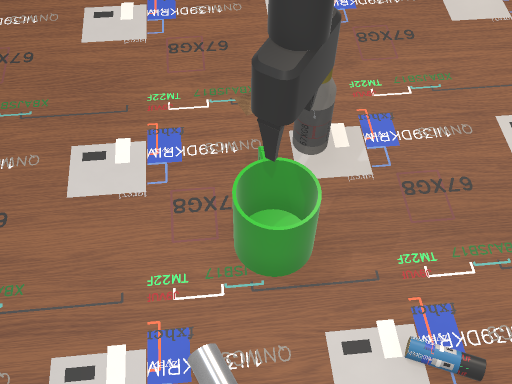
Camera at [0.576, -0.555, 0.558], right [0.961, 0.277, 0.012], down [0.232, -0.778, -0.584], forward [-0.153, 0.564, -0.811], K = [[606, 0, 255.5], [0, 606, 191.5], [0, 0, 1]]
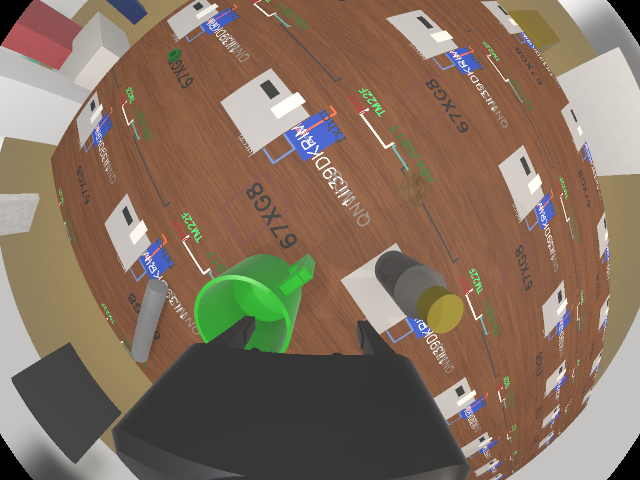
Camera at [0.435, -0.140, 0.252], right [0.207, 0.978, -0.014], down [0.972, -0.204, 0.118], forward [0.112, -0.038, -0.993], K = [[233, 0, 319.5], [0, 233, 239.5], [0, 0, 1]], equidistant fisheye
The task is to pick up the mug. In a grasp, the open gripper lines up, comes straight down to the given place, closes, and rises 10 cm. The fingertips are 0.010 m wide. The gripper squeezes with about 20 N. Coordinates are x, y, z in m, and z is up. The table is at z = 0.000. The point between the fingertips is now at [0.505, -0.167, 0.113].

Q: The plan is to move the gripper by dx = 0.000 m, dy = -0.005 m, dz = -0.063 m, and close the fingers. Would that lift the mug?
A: Yes.
